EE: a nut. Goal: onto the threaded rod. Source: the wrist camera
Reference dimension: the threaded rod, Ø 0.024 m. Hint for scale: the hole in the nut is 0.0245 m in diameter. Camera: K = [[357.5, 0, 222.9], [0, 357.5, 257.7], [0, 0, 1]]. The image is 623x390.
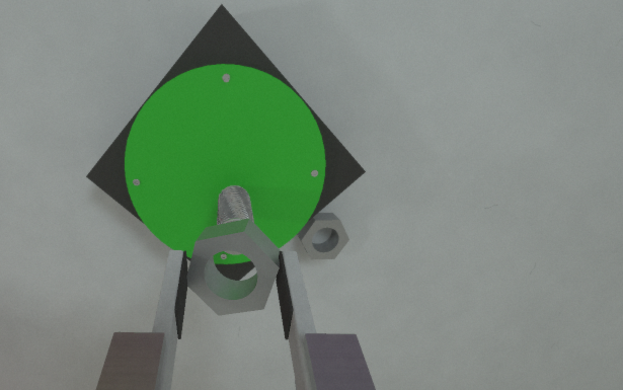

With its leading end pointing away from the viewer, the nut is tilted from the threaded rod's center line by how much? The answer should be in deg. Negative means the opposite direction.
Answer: +6.2
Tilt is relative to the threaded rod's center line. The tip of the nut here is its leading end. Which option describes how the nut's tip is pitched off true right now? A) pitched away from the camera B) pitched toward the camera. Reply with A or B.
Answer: A
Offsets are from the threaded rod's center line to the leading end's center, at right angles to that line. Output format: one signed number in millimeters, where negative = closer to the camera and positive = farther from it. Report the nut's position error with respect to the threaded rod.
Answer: -2
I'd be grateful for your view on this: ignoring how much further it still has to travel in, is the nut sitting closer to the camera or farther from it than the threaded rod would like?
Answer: closer
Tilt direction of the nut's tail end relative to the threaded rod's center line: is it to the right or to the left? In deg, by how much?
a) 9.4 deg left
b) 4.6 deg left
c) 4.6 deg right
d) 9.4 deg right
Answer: a
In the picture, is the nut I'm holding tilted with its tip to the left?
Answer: No
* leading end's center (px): (237, 258)
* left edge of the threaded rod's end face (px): (217, 238)
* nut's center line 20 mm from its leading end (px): (230, 275)
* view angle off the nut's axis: 24.2 deg
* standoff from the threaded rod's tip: 29 mm
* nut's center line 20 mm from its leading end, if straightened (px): (238, 279)
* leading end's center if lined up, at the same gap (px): (237, 262)
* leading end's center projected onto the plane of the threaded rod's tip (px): (235, 234)
